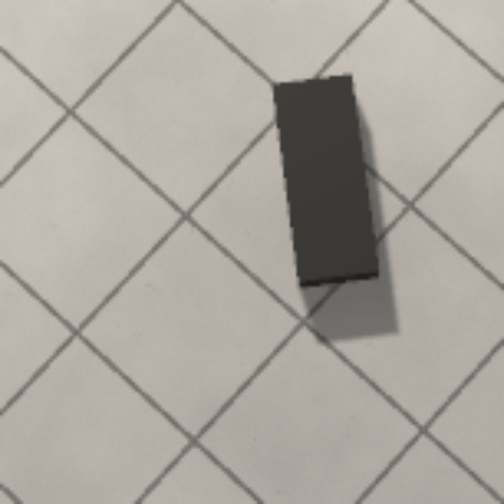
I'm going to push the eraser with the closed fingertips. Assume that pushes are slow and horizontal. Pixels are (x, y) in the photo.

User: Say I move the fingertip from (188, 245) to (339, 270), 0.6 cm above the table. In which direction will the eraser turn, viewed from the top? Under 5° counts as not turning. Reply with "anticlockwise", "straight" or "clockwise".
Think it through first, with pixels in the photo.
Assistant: In the photo, it goes mostly right.
The center of mass is at (325, 181).
The push's line passes below the center of mass.
Pushing right, below the center of mass, turns it counterclockwise.
Answer: anticlockwise
